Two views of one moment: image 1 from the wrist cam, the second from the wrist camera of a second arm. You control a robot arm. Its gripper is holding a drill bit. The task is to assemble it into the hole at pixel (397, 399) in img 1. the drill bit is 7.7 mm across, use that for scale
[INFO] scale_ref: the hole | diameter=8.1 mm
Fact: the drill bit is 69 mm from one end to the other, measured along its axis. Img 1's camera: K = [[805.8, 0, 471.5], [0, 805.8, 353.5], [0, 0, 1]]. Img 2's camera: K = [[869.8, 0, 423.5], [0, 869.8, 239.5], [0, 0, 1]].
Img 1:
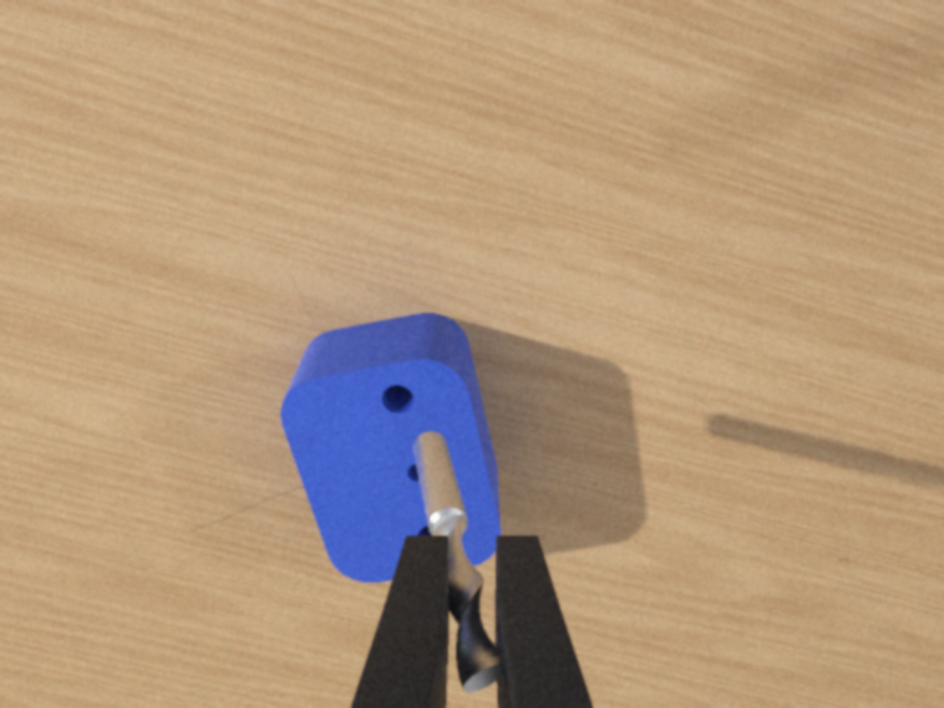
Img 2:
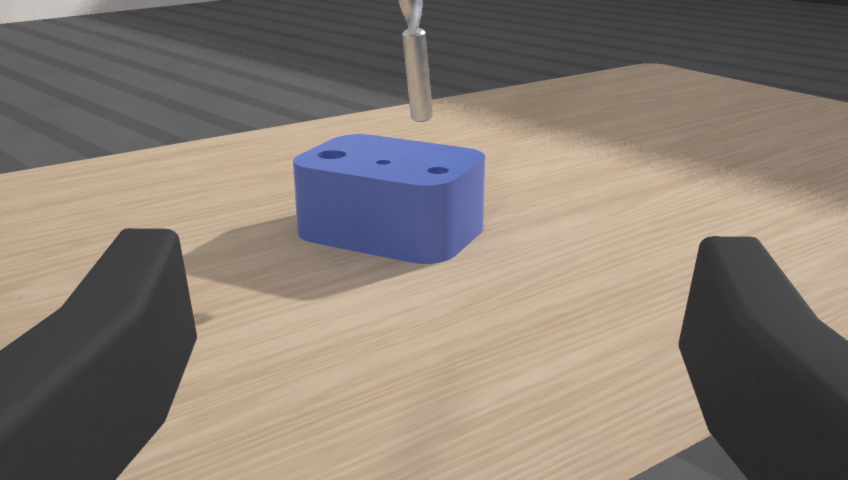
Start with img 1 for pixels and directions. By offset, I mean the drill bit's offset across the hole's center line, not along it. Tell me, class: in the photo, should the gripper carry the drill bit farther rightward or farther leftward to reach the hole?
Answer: It should carry it farther leftward.
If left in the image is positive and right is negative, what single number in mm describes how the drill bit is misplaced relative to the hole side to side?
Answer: -9.0 mm
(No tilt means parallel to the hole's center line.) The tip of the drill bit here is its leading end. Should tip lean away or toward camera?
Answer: toward
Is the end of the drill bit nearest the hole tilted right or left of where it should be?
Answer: left
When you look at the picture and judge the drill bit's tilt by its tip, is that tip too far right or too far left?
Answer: The tip is too far left.
